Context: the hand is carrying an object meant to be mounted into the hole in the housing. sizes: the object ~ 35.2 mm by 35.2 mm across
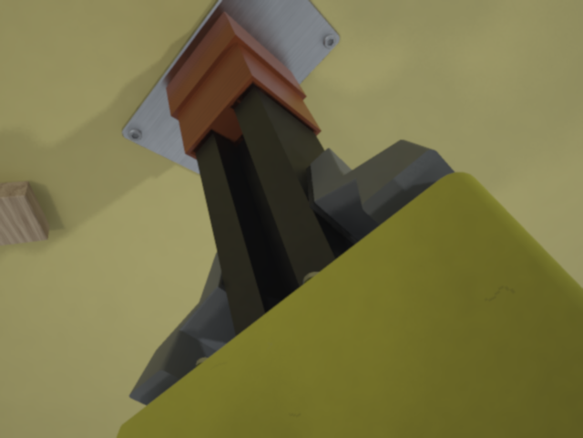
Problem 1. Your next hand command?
It's lined up and straight, so guide it straight in.

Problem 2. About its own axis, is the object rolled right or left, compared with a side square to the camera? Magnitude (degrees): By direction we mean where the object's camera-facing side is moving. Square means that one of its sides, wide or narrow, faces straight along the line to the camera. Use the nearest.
29.6 deg left
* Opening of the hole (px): (256, 142)
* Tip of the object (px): (256, 142)
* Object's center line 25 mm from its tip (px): (273, 183)
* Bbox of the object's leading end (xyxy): [203, 88, 306, 184]
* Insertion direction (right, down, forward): [-0.30, -0.72, 0.62]

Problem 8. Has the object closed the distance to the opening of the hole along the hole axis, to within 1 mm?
Yes
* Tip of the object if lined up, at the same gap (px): (256, 142)
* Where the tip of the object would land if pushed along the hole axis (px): (256, 141)
